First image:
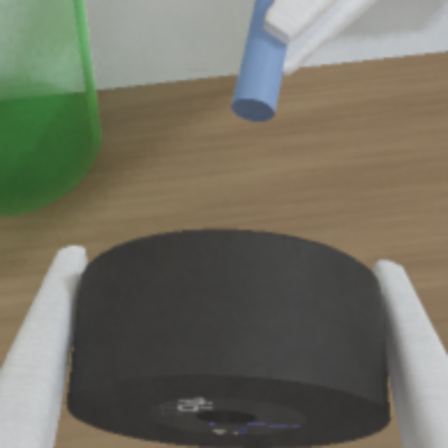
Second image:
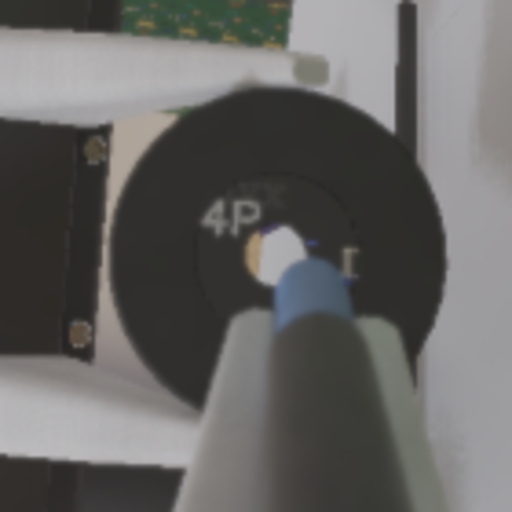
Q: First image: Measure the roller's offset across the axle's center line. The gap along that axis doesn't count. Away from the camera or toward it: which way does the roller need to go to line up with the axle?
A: away

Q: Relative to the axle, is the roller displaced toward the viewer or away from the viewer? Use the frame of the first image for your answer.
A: Toward the viewer

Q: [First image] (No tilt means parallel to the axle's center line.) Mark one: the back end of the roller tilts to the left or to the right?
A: right

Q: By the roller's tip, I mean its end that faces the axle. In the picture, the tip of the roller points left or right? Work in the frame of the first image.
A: left

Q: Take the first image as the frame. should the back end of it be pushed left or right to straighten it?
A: left

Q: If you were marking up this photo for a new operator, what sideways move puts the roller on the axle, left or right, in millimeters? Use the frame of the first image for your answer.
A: Left, 1.8 mm

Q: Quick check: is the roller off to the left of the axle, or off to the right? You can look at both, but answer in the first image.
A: It's off to the right.

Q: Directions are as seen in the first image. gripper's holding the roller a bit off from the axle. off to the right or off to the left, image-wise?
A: to the right
